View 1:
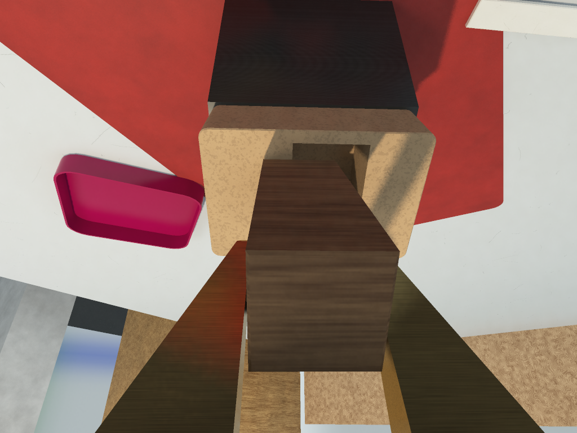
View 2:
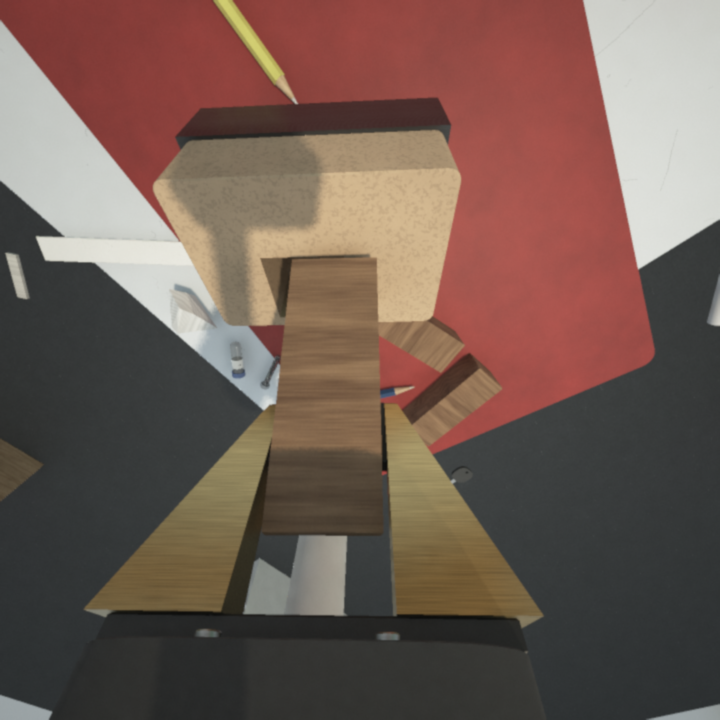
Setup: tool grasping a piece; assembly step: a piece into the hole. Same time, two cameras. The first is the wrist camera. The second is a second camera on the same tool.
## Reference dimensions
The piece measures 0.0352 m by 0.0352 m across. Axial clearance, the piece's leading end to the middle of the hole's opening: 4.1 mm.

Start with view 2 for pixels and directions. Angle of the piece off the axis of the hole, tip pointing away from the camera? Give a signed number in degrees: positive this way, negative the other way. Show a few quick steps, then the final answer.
If it were straight, the piece would be seen about 40° from end-on
It's seen about 53° from end-on
Its tail end leans 53 - 40 = 13° further from the camera, so its tip points nearer to the camera
Answer: -13

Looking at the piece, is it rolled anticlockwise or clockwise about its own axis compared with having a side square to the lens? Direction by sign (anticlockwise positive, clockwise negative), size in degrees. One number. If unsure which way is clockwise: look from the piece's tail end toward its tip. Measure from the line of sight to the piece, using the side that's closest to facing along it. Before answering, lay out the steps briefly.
Across its tip, its midline runs from (302,284) to (374,282)
Square to the camera, that would run from (302,281) to (374,285)
So it's rolled about 7° anticlockwise
Answer: 7

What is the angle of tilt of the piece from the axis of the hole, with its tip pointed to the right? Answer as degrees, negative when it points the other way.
-2

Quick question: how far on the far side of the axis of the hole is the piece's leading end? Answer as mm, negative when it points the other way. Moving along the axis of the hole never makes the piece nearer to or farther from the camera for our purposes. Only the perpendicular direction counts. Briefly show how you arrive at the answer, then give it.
View 2: tip at (338,283), hole at (308,289)
View 1: tip at (297,193), hole at (328,178)
Let g be the gap along the axis, d the offset away from view 2's camera, and s the offset to the right in view 2
s ≈ 13.7 mm
In view 2 it looks -5.2 mm out along the axis: 0.66 g + 0.75 d - 0.05 s = -5.2
In view 1 it looks 3.9 mm out along the axis: 0.47 g - 0.78 d - 0.41 s = 3.9
Solving: g = 4.2 mm, d = -9.7 mm
Answer: -9.7

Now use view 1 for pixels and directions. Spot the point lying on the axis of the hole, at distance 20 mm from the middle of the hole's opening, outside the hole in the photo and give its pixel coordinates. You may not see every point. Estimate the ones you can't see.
(332,198)

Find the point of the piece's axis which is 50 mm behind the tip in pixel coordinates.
(304,232)

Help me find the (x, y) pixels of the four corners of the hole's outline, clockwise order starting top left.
(292,143), (370,144), (359,210), (290,209)

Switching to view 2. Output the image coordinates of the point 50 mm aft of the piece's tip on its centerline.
(334,384)

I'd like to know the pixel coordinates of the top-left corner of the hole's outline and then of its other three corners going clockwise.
(259,258), (344,255), (349,315), (280,317)

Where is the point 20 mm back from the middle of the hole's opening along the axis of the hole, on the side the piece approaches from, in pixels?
(304,318)

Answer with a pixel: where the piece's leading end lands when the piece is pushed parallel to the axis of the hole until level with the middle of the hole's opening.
(338,277)

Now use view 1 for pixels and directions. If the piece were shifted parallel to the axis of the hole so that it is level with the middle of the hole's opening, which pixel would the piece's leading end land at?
(297,189)
